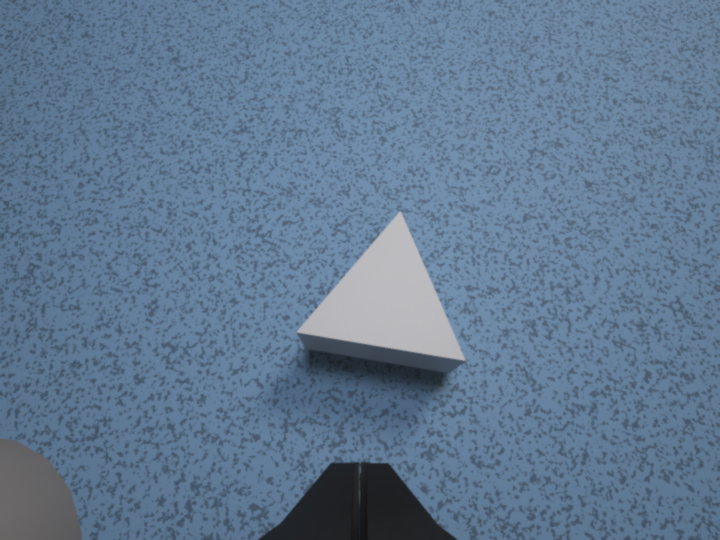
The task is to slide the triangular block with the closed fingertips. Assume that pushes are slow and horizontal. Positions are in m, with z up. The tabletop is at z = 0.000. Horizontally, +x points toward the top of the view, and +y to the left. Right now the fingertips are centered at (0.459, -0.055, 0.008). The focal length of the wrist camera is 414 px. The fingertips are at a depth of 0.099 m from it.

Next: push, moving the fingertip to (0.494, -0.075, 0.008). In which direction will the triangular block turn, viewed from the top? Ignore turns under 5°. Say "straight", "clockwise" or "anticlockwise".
anticlockwise
